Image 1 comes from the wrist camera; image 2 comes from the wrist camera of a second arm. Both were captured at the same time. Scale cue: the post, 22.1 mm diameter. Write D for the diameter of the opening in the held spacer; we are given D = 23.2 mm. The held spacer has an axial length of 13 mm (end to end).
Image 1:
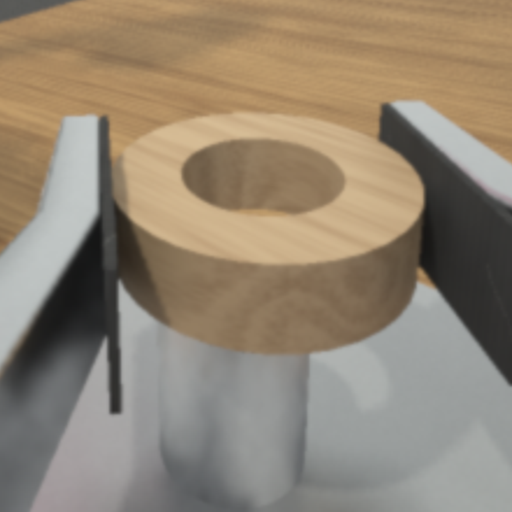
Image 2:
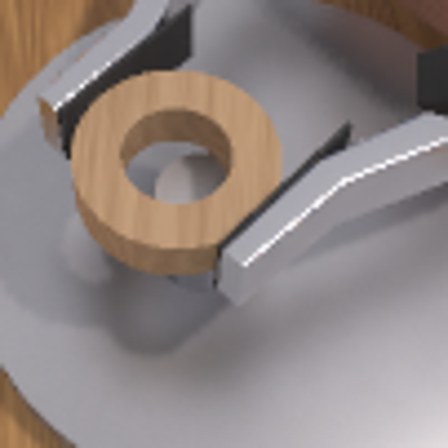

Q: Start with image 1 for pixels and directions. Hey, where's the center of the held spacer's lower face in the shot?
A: (260, 250)
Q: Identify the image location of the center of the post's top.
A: (233, 291)
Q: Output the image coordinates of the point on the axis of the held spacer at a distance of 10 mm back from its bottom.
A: (261, 189)
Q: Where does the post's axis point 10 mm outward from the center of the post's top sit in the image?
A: (234, 229)
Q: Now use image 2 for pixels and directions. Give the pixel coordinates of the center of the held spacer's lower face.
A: (175, 185)
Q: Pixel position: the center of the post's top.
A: (204, 195)
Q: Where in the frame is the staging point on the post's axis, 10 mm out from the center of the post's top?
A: (206, 171)
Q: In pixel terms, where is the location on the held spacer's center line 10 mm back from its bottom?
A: (176, 161)
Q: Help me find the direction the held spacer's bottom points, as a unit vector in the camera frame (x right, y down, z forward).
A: [0.03, 0.38, 0.92]
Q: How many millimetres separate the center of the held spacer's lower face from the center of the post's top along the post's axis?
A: 3.5 mm
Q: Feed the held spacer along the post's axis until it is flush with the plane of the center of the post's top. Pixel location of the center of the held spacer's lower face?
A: (175, 194)
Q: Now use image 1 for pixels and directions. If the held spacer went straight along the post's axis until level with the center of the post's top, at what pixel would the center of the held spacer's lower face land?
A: (259, 271)
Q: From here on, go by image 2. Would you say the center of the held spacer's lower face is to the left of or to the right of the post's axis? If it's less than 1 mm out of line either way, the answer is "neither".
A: left
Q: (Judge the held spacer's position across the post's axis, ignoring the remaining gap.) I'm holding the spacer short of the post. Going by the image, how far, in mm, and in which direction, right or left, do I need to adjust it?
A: 6.5 mm, right
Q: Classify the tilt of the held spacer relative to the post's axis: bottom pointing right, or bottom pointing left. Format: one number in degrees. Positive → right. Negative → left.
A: -1
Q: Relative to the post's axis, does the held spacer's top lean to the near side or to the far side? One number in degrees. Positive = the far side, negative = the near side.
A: 0
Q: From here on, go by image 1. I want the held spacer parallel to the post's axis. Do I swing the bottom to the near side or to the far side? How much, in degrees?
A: near side, 1°
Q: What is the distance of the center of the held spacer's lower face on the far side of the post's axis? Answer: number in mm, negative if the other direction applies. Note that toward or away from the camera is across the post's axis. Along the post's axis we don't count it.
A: 5.3
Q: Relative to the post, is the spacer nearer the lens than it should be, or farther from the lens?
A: Farther
